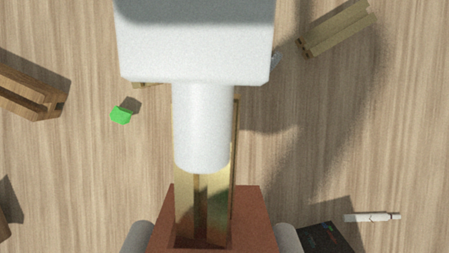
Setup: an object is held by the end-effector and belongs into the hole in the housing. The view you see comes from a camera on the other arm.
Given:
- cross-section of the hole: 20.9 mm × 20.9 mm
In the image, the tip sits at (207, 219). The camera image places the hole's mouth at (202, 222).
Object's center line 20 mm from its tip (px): (208, 180)
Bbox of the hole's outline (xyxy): [172, 204, 227, 245]
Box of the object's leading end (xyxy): [176, 199, 234, 247]
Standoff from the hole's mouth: 1.6 mm
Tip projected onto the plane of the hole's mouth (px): (207, 222)
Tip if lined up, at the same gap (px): (202, 219)
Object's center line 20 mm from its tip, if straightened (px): (208, 179)
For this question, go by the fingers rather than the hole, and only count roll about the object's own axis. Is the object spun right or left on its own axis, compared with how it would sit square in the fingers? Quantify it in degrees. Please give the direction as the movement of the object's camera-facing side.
Left, 13 deg
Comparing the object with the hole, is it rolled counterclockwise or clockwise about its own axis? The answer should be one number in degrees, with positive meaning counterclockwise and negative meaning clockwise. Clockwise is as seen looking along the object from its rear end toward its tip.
-13
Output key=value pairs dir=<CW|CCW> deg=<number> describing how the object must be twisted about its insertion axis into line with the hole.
dir=CCW deg=13
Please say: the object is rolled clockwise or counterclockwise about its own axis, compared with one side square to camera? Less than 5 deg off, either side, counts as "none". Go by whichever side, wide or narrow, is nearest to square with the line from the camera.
Clockwise
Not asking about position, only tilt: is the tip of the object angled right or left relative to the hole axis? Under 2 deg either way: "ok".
ok
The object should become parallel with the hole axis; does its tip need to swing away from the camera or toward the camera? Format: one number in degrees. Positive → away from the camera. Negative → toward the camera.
-2
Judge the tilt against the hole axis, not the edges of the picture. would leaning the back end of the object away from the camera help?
yes
